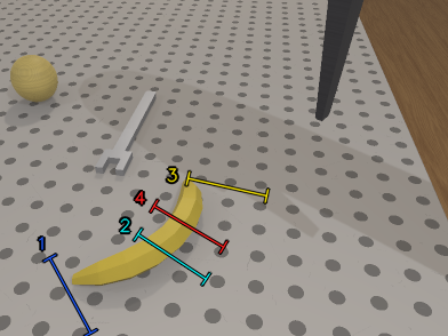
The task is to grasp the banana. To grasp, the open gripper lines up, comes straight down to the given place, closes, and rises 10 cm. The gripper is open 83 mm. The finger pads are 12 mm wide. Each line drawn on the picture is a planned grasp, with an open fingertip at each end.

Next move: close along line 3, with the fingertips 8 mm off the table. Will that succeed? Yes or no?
No
